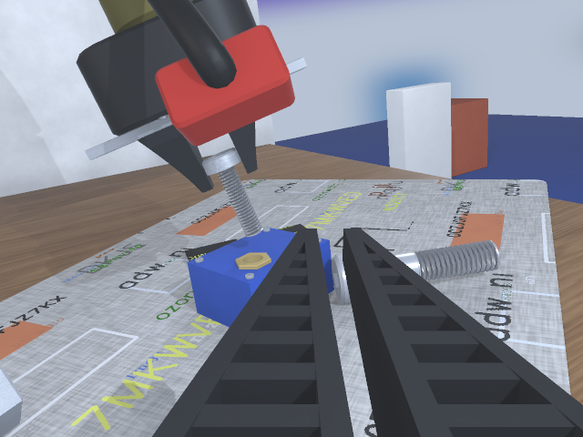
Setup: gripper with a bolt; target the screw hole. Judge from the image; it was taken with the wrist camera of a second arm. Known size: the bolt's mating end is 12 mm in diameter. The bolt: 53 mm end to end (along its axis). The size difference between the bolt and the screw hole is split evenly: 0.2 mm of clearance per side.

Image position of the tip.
(254, 233)
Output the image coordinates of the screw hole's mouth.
(252, 258)
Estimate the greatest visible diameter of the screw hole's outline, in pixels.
21
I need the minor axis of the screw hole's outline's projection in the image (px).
8
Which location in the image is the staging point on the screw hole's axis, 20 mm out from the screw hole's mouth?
(248, 227)
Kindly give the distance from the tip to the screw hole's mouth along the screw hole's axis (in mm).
10.4
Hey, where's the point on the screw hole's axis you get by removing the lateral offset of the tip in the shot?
(250, 242)
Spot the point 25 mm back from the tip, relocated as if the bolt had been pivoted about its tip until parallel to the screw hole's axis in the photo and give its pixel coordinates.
(249, 194)
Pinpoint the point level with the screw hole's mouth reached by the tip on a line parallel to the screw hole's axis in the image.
(257, 248)
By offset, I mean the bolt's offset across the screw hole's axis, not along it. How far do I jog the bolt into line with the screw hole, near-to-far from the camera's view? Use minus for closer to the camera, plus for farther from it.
-16.0 mm
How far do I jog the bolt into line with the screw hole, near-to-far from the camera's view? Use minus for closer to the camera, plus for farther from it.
-16.0 mm
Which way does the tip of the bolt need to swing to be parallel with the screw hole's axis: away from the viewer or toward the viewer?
Away
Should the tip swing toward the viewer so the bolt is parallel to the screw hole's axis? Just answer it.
No
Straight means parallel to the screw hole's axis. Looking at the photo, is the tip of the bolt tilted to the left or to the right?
To the right.
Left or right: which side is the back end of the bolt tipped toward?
Left
